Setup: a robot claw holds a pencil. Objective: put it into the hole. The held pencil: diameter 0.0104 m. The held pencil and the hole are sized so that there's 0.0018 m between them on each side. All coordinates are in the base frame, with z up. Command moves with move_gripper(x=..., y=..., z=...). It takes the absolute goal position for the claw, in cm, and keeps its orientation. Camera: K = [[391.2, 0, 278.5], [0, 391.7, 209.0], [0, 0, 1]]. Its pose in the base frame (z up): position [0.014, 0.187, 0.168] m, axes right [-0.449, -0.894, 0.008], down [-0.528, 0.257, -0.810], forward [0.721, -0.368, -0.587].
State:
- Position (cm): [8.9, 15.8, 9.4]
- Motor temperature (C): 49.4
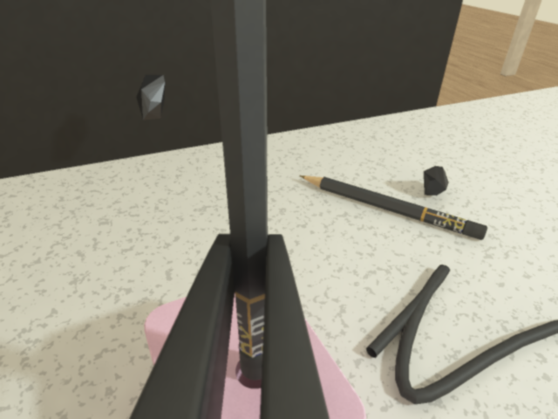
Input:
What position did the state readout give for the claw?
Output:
[8.9, 15.8, 9.4]
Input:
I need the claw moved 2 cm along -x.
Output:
move_gripper(x=6.9, y=15.8, z=9.4)
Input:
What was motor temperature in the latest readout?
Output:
49.4 C
